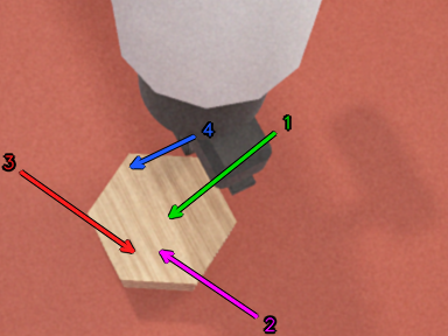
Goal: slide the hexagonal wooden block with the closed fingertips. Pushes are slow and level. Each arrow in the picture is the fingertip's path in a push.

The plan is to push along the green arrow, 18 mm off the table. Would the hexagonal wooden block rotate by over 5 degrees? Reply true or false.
false
